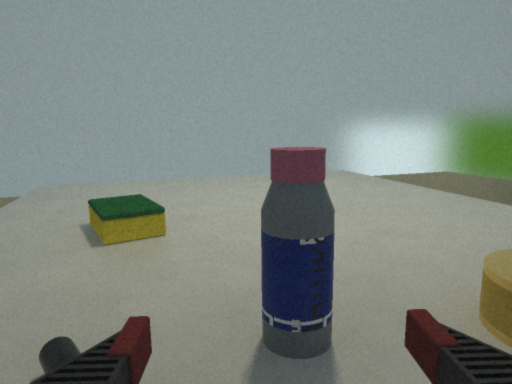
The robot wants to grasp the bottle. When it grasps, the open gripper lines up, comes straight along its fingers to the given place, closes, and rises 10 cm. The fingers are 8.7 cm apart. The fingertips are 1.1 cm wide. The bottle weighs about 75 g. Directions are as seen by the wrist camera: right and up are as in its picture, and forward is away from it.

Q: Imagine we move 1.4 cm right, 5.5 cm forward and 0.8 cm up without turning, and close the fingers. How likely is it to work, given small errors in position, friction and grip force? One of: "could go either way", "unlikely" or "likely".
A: unlikely

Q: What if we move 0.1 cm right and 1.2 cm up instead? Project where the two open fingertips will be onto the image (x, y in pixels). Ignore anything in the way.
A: (153, 299) and (406, 292)

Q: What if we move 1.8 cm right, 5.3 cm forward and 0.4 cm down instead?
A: (218, 300) and (397, 296)

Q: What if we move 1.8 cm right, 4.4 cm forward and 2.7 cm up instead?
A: (217, 238) and (404, 234)

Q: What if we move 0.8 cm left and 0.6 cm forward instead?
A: (133, 328) and (375, 322)

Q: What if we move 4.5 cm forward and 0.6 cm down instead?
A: (178, 309) and (366, 304)

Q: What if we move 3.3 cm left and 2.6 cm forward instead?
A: (89, 309) and (300, 304)

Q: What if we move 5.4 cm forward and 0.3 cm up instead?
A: (182, 285) and (360, 281)
